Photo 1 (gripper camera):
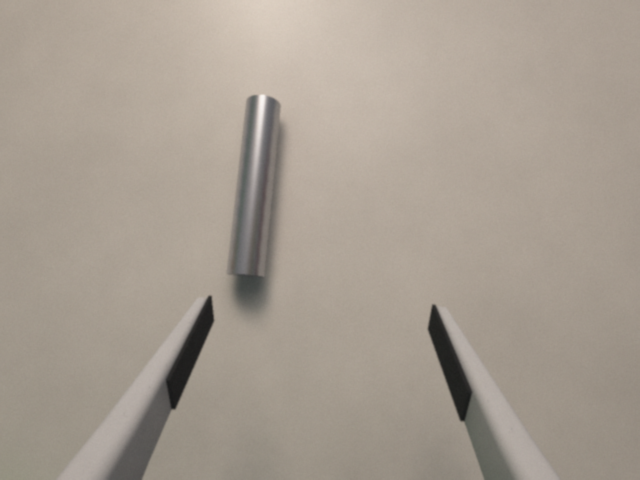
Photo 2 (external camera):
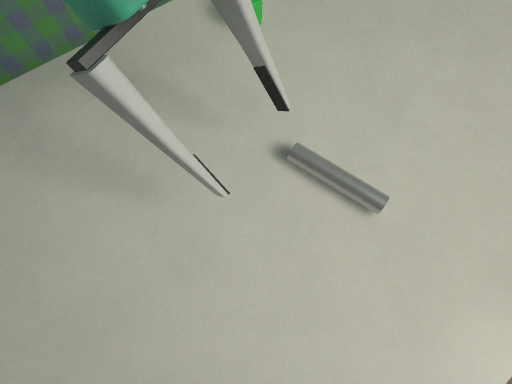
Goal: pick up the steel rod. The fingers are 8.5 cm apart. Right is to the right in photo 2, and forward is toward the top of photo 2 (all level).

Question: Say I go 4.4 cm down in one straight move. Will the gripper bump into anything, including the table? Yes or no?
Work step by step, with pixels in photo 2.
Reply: Path of the gripper's tip: [255, 149] to [255, 172]
Height above the table: 5.8 cm to 1.4 cm
Nothing is in the way.
Answer: No
